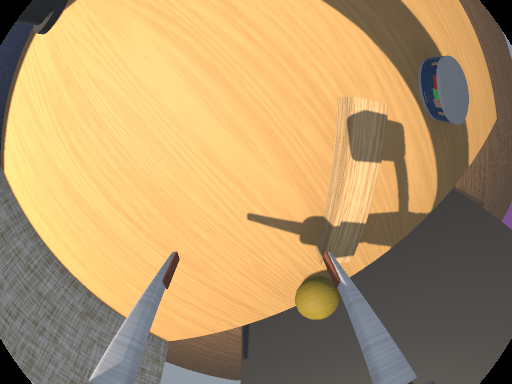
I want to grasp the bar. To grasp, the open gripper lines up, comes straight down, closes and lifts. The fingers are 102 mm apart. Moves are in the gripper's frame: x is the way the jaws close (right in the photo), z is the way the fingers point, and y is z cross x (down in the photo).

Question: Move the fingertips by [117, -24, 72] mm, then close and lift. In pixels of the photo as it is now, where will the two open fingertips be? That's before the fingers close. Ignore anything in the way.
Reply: [317, 185] and [392, 186]

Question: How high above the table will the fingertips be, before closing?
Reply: 2 mm

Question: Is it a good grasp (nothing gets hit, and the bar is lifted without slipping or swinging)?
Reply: Yes
